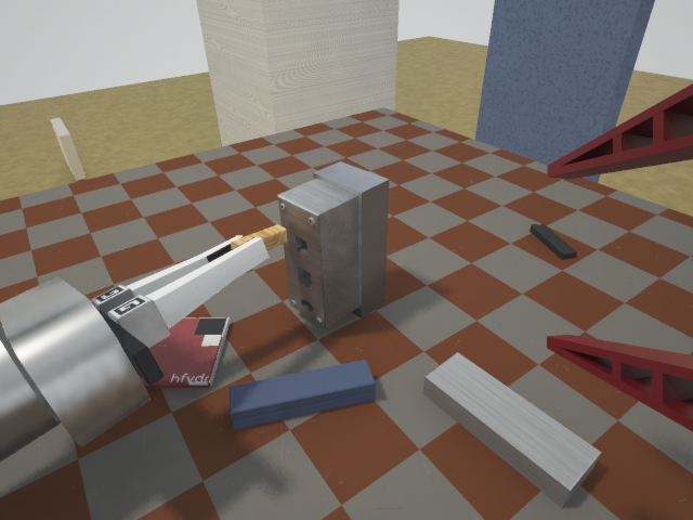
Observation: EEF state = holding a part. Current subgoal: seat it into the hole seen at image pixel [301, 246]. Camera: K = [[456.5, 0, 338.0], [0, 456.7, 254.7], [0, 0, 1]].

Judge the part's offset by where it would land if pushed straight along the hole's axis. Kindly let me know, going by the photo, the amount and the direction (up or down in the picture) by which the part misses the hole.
Up, 12.2 mm
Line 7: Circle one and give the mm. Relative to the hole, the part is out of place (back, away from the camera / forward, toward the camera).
Back, away from the camera, 5.7 mm
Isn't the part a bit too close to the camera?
No
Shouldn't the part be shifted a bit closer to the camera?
Yes
